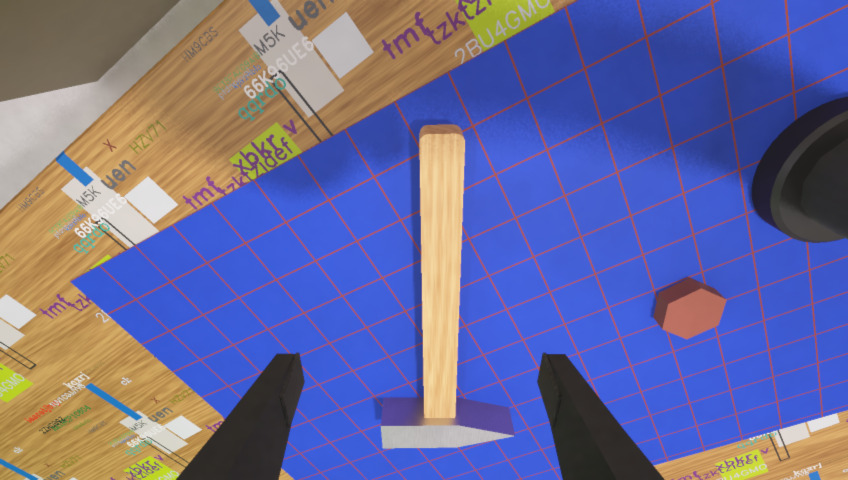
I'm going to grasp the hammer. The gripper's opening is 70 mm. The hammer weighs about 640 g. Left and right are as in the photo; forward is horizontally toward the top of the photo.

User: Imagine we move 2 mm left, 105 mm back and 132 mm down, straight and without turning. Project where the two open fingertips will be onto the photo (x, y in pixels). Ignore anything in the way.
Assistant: (368, 334) and (469, 334)

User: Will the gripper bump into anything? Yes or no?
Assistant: No

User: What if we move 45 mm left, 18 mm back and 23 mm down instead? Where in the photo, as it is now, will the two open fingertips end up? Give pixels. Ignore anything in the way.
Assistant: (200, 356) and (393, 356)

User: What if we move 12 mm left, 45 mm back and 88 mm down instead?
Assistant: (333, 304) and (464, 304)

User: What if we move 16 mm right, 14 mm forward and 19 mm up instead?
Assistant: (339, 385) and (632, 386)

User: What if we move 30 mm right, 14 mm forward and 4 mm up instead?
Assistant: (402, 339) and (661, 339)

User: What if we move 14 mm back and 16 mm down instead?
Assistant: (319, 361) and (522, 361)

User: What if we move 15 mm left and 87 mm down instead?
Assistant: (316, 230) and (463, 230)

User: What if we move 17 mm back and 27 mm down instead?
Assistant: (327, 345) and (515, 345)

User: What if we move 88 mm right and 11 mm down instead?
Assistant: (588, 341) and (807, 341)
